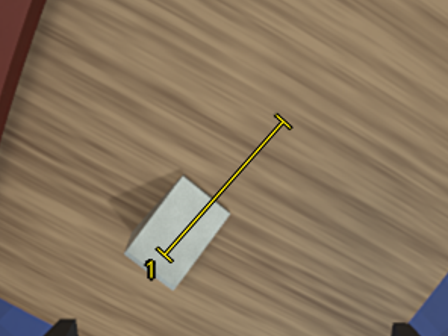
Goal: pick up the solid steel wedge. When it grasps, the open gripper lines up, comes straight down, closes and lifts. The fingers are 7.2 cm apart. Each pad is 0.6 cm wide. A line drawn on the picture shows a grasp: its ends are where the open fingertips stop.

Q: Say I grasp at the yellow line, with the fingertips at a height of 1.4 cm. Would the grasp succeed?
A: No.
